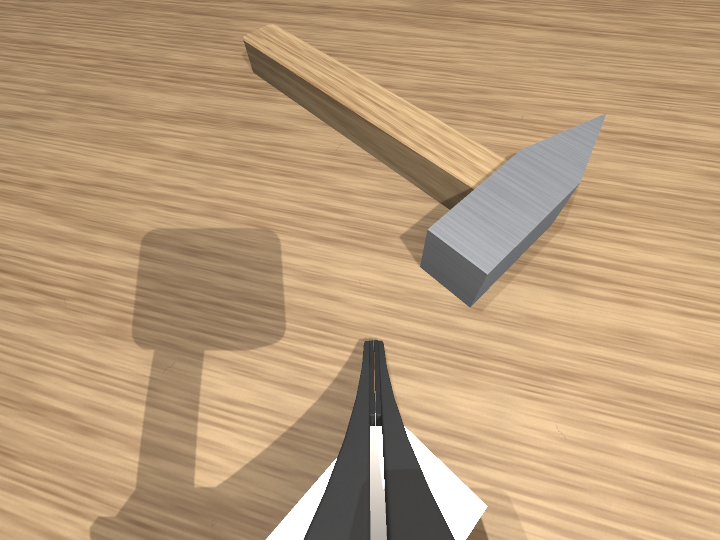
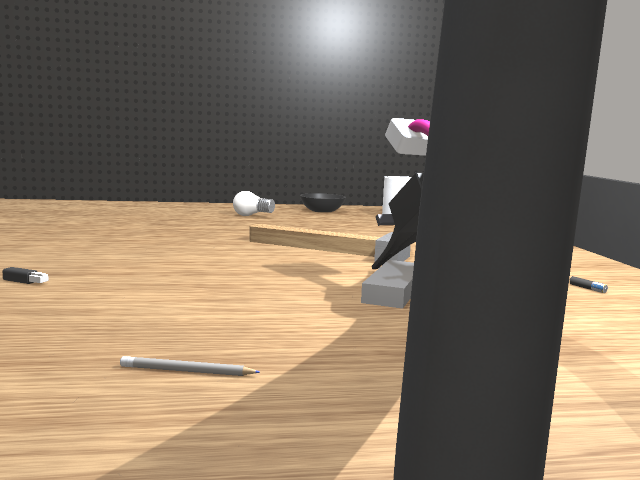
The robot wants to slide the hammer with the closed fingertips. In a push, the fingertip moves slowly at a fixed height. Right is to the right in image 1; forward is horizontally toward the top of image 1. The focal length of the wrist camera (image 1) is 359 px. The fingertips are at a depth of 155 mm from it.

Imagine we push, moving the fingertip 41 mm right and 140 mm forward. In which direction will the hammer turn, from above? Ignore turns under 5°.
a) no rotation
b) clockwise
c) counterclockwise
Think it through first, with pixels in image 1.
The push goes from (373, 344) to (435, 127).
In image 1, it goes mostly up.
The center of mass is at (493, 197). Projected to the push's height, it's at (488, 209).
The push's line passes left of the center of mass.
Pushing up, left of the center of mass, turns it clockwise.
Answer: b
